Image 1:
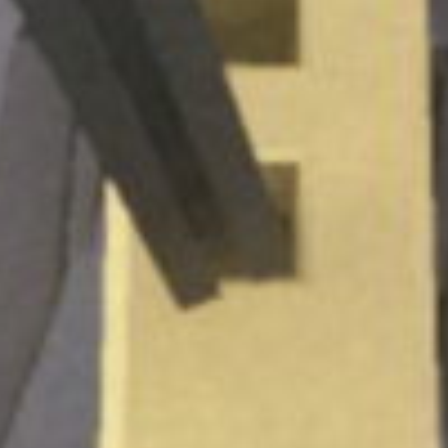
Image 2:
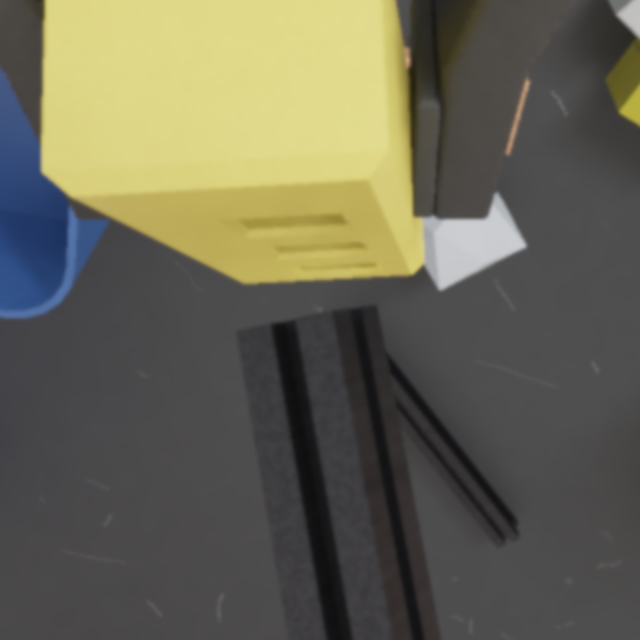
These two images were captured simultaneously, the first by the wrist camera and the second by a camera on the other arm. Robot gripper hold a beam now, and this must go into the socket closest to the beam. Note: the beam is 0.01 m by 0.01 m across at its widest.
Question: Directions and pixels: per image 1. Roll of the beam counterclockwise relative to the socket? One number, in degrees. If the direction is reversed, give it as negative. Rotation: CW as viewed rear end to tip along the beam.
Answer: +20

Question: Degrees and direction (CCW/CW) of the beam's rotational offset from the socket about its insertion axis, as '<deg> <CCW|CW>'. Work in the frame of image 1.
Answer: 20 CCW

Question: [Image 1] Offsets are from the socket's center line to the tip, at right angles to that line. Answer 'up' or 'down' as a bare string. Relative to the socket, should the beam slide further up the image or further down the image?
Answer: up

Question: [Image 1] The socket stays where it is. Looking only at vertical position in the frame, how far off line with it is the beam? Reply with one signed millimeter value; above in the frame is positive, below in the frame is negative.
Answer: -3.8 mm

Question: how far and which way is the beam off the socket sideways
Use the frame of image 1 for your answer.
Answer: 2.0 mm left

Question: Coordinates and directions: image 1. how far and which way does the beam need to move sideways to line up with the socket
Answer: 2.0 mm right

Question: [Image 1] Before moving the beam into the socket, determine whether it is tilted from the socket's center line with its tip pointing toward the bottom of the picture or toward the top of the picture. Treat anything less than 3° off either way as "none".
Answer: down

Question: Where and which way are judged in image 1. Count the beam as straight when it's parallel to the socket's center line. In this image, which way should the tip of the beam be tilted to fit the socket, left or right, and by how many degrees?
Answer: Left, 8 degrees

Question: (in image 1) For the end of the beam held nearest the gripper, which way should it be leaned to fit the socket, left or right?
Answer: right
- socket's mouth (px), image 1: (241, 217)
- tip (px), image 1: (218, 234)
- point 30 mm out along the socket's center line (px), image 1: (248, 117)
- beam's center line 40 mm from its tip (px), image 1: (137, 50)
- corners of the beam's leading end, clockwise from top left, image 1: (141, 201), (255, 158), (296, 268), (180, 313)
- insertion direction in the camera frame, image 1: [-0.02, 0.38, 0.92]
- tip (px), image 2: (308, 317)
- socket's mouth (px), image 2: (291, 226)
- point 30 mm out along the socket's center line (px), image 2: (299, 543)
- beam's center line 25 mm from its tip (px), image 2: (358, 591)
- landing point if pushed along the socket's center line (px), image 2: (305, 219)
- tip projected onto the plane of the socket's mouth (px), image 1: (217, 261)

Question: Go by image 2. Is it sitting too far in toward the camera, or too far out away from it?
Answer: Too far in toward the camera

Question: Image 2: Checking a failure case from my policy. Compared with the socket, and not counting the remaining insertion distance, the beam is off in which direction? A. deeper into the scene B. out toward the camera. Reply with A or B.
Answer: B
